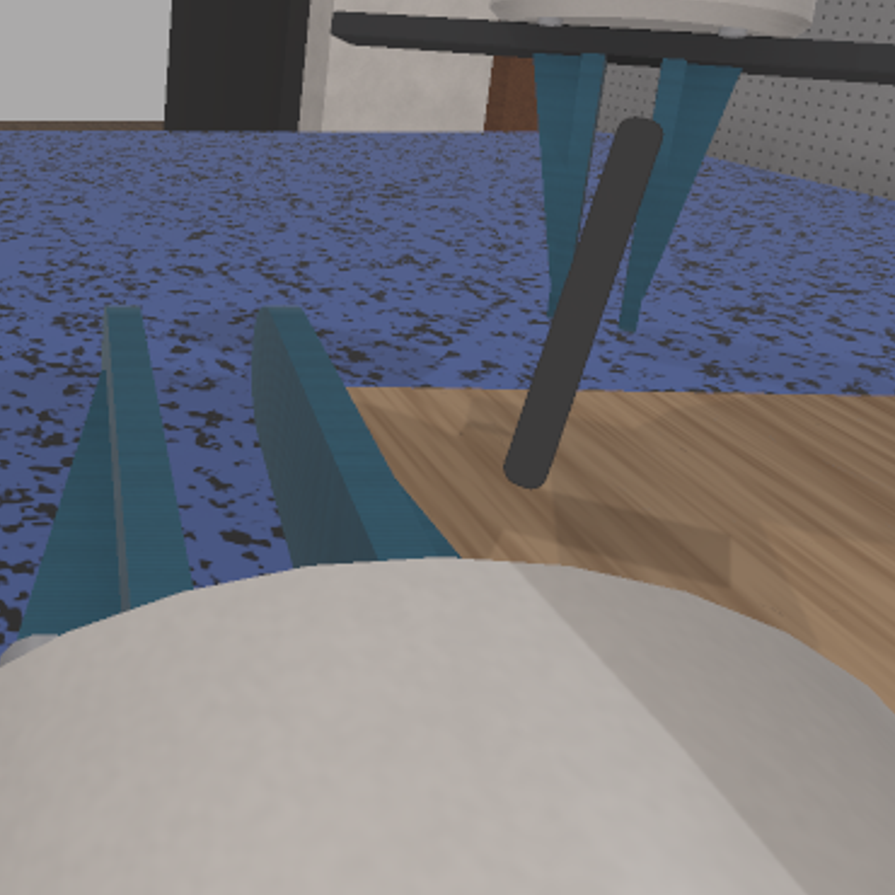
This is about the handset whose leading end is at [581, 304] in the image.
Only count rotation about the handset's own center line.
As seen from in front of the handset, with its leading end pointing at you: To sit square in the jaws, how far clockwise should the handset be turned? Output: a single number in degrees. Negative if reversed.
-8
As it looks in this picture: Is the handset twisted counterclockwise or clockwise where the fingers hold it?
Clockwise
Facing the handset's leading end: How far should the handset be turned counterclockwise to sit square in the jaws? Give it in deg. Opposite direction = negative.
+8
